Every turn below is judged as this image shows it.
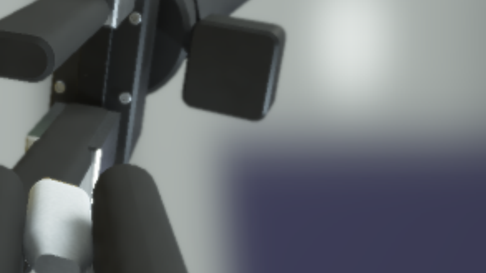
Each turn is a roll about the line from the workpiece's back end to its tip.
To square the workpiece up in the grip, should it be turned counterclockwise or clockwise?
Counterclockwise
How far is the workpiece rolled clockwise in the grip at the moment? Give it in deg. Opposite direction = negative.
17
